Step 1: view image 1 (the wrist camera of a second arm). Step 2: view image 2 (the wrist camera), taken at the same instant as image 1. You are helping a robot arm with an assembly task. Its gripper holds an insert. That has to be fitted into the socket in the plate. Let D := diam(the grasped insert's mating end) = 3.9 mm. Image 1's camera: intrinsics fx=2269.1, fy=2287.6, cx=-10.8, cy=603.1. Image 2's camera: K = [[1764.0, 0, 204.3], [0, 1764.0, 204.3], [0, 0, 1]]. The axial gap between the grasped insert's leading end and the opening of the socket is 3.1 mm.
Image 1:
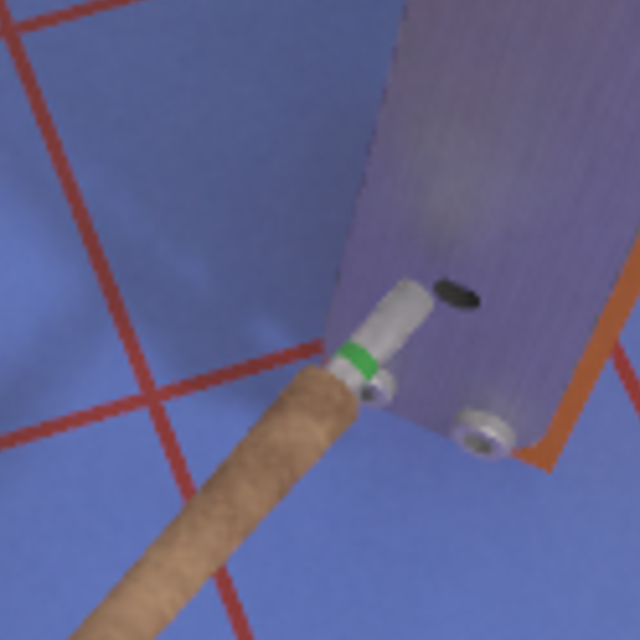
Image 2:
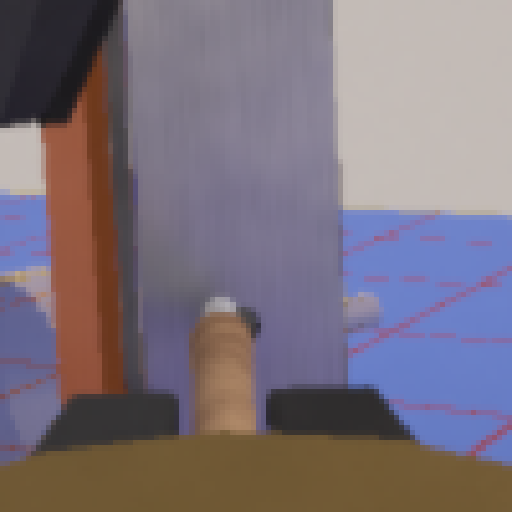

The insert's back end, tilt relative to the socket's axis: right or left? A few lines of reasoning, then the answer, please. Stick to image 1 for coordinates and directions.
Leading end at (416, 295)
30 mm back along its center line: (208, 529)
If it were straight, that would be at (277, 571)
The difference has a component of 80.3 px left
At about 11.67 px/mm, that's 80.3 / 11.67 = 6.9 mm
Its back end leans asin(6.9 / 30) = 13° that way, so its leading end points right
Answer: Left

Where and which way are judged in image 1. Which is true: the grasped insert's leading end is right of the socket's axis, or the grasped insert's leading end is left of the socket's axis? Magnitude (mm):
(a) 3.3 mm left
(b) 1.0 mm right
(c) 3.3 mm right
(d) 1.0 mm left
a

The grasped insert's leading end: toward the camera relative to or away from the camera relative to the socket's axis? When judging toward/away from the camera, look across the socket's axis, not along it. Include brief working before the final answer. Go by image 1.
Image 1: leading end at (416, 295), socket at (457, 294)
Image 2: leading end at (220, 314), socket at (241, 326)
Let g be the gap along the axis, d the offset away from image 1's camera, and s the offset to the right in image 1
s ≈ -3.3 mm
In image 1 it looks 1.5 mm out along the axis: 0.86 g + 0.51 d = 1.5
In image 2 it looks 0.5 mm across the axis (down is positive): 0.75 d - 0.66 s = 0.5
Solving: g = 3.1 mm, d = -2.2 mm
Answer: Toward
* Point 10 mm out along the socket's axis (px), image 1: (413, 382)
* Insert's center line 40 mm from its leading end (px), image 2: (223, 415)
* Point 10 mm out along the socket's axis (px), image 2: (264, 346)
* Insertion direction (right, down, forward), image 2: [-0.23, -0.15, 0.96]
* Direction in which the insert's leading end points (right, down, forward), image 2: [0.00, -0.16, 0.99]
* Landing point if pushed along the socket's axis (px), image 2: (213, 309)
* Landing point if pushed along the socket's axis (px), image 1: (430, 267)
